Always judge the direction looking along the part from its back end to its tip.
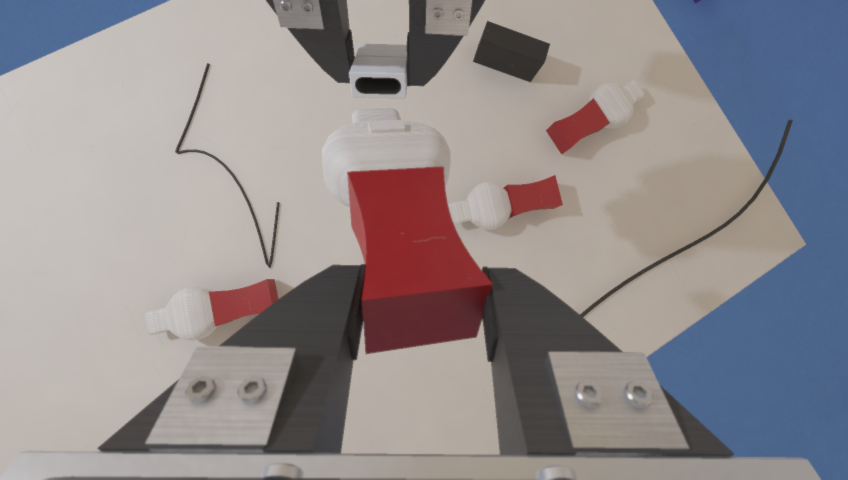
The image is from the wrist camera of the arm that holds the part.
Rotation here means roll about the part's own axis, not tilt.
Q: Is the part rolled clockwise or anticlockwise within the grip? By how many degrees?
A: Clockwise, 3°
